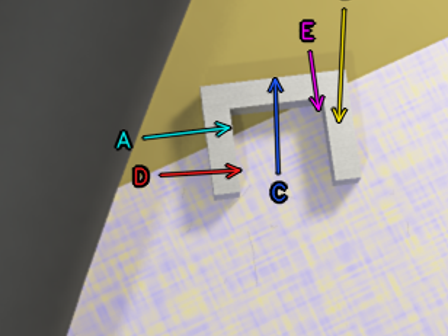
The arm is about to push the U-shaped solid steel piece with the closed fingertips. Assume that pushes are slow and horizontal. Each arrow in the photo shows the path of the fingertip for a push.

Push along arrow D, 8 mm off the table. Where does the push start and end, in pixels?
From (160, 175) to (239, 170)

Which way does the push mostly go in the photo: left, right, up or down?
right

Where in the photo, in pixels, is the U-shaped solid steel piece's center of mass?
(277, 123)

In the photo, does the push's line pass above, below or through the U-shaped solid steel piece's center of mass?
Below it

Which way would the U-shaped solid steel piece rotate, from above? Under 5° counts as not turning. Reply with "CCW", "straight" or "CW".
CCW
